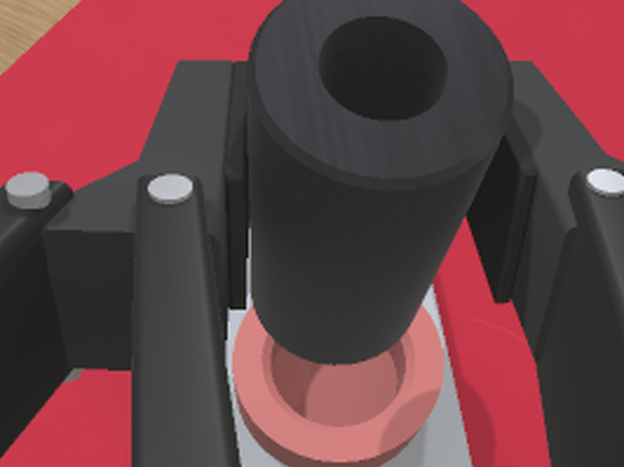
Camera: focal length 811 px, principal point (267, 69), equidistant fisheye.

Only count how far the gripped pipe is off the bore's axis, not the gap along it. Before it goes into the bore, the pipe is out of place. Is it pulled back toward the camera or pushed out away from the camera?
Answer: Pulled back
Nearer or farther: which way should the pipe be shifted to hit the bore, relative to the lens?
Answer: Farther
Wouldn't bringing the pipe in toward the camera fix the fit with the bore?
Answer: No
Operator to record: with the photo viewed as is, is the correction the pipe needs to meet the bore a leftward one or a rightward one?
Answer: Rightward
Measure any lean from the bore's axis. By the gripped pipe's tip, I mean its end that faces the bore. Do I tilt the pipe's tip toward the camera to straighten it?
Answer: Yes.
